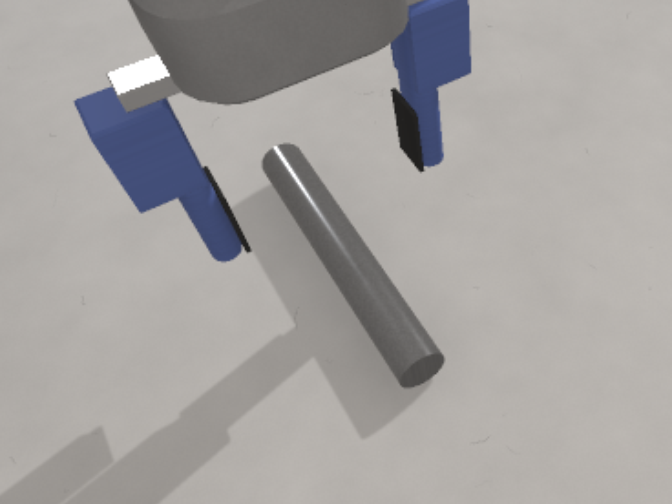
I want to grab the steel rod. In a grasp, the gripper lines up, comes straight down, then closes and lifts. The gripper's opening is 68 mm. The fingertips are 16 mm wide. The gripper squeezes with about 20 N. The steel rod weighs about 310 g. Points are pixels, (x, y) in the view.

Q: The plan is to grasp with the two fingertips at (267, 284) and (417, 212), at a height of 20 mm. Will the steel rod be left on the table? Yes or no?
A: Yes
